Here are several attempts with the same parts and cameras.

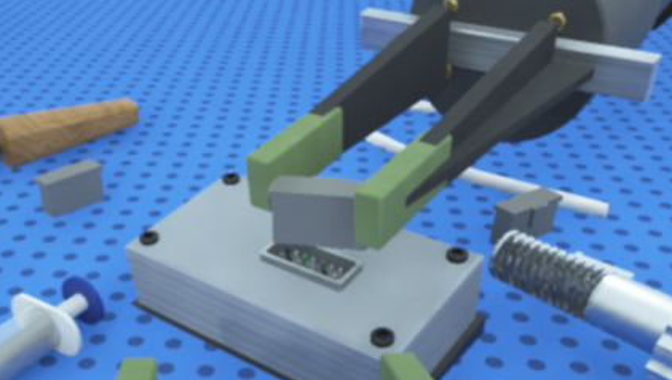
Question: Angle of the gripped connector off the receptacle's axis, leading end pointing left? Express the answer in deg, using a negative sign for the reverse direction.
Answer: 3

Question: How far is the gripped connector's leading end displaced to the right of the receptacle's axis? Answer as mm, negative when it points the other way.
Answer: 3.2

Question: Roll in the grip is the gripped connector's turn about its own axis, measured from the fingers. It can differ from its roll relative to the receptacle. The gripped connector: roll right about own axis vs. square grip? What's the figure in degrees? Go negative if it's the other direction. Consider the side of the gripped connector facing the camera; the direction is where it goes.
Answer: 25

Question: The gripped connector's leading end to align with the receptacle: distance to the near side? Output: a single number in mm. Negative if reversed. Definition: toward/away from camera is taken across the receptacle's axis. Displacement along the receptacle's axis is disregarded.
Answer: -9.3

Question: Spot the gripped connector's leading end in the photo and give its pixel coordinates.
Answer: [321, 238]

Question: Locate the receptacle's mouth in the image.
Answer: [310, 257]

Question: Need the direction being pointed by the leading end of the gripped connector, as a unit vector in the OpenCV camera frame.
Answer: [0.05, 0.80, 0.59]

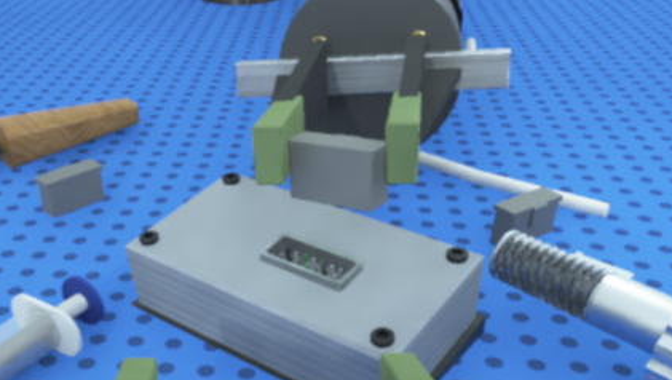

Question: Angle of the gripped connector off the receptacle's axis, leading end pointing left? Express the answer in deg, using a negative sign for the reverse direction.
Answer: 0

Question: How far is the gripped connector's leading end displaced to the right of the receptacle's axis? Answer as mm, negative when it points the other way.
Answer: 7.7

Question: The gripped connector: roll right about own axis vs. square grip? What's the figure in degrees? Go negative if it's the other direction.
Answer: -28

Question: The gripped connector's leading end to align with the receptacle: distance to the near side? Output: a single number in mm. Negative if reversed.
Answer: -5.9

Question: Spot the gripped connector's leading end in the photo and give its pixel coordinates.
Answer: [337, 199]

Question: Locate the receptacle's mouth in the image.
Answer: [310, 257]

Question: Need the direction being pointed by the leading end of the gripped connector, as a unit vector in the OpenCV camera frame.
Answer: [0.08, 0.88, 0.46]

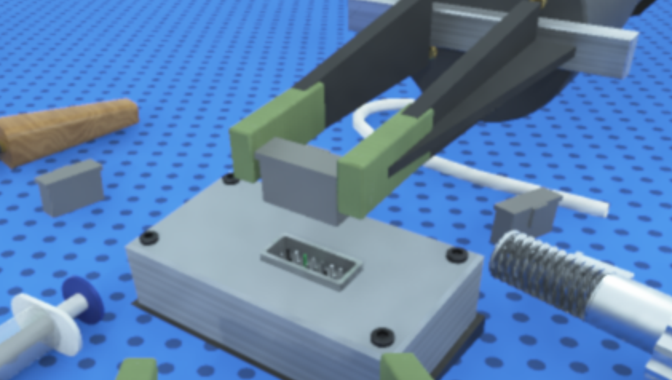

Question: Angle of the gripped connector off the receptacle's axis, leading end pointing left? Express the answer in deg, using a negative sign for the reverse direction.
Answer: 0

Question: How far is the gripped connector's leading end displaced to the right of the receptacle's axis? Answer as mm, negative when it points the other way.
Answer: 0.0

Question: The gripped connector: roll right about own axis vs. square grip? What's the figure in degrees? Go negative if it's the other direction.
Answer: 0

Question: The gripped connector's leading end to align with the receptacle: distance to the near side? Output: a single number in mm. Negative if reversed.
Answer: 0.0

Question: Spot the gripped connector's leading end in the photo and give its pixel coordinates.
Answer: [307, 206]

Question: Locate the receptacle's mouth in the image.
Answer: [310, 257]

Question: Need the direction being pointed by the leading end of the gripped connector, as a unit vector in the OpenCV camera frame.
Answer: [0.10, 0.75, 0.66]

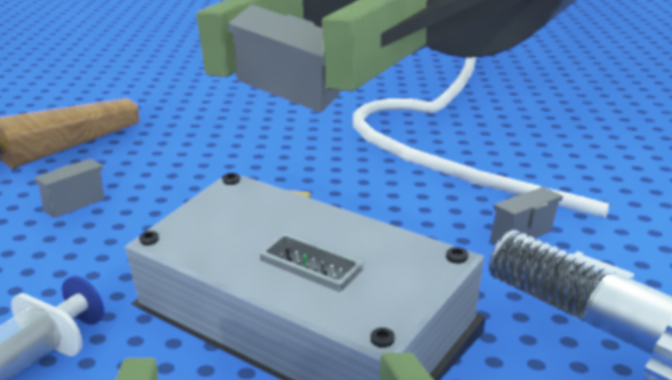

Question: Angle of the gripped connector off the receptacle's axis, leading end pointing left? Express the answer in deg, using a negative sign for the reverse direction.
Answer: 3

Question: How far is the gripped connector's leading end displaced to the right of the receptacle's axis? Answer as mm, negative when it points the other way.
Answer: -3.4

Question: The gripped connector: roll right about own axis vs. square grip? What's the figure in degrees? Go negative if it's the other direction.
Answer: -1

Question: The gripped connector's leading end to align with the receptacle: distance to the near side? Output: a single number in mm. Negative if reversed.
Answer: 1.3

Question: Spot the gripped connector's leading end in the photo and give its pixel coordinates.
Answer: [287, 87]

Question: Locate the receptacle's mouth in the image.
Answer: [310, 257]

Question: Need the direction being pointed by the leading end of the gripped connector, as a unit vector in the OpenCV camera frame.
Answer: [0.05, 0.61, 0.79]
